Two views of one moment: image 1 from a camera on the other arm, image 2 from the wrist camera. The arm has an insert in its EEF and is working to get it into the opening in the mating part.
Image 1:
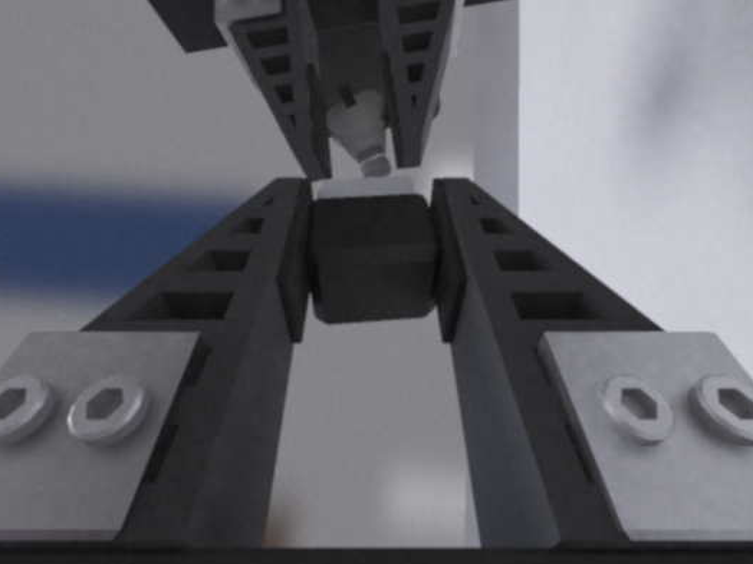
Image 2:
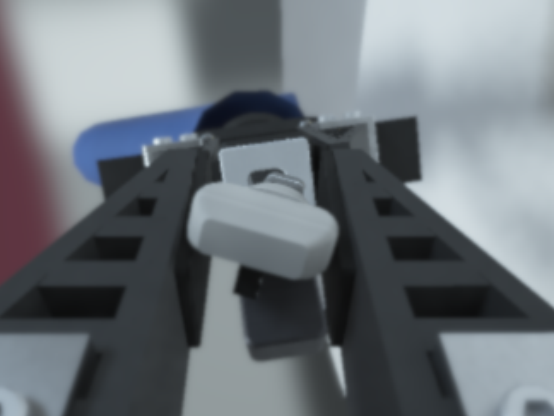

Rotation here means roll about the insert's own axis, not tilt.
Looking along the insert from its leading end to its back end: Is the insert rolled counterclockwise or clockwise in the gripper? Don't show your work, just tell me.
Counterclockwise
